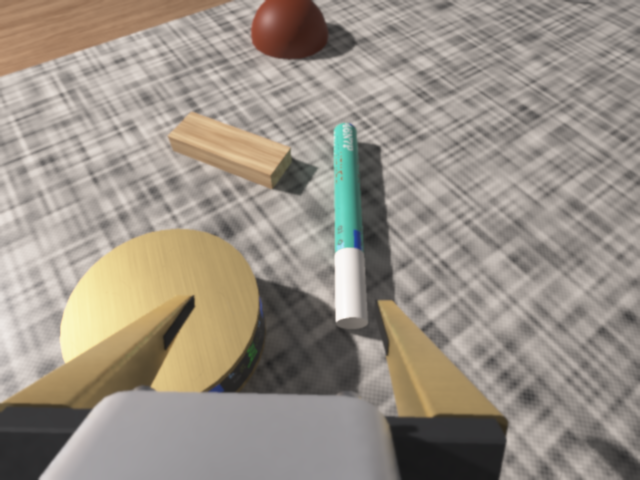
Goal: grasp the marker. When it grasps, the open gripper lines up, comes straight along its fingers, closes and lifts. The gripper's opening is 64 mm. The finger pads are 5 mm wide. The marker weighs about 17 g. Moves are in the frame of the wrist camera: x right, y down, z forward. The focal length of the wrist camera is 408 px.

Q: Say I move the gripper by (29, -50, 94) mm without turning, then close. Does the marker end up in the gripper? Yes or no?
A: No

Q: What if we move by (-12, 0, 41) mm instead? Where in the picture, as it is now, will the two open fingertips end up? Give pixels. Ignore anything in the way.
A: (195, 287) and (336, 291)

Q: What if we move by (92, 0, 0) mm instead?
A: (452, 300) and (631, 305)
